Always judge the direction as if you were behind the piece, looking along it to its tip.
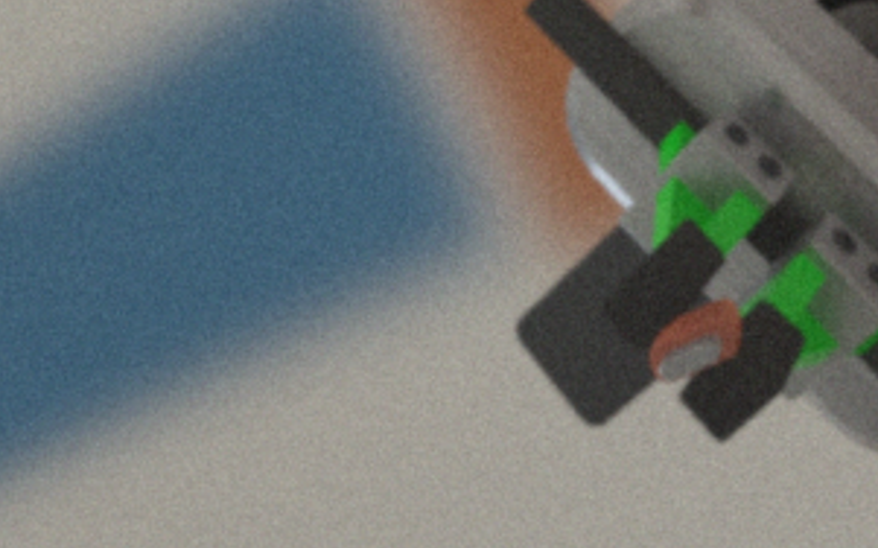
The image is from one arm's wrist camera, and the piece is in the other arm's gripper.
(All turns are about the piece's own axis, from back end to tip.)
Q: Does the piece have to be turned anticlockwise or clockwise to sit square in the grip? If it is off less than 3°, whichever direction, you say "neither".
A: Clockwise
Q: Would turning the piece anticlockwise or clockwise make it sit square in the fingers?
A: Clockwise
